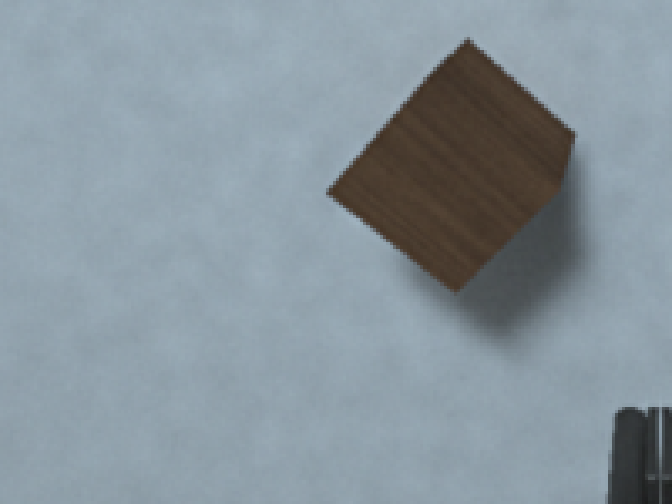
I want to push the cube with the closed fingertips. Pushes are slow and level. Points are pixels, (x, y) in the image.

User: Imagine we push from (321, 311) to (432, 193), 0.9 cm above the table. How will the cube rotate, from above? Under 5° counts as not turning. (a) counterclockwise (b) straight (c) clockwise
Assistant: b
